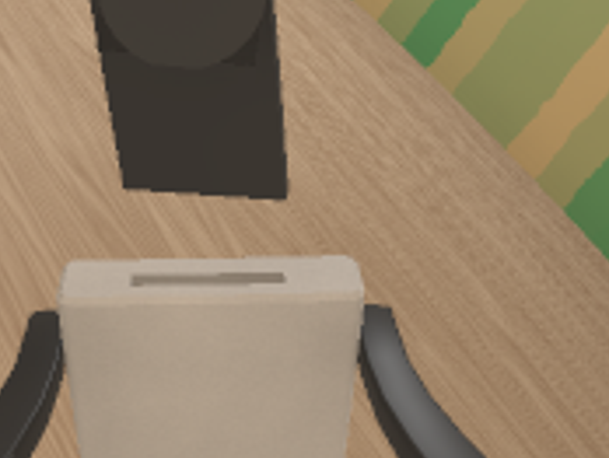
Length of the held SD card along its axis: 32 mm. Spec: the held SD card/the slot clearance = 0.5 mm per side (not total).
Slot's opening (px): [207, 279]
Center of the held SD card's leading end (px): [204, 191]
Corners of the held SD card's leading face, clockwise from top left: [128, 182], [288, 193], [285, 201], [123, 190]
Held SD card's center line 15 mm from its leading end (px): [192, 96]
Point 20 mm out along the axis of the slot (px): [205, 171]
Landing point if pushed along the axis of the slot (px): [206, 309]
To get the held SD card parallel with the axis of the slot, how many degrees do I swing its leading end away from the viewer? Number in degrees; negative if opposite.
-2
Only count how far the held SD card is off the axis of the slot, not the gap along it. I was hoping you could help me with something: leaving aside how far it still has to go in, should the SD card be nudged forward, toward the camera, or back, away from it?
back
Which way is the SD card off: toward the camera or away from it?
Toward the camera, 8.0 mm.
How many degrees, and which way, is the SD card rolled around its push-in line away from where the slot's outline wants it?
17° clockwise.
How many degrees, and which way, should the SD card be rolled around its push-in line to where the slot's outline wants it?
17° counterclockwise.
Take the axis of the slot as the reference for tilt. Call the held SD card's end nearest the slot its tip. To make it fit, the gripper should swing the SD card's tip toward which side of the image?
Left
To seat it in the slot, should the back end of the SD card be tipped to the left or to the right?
right
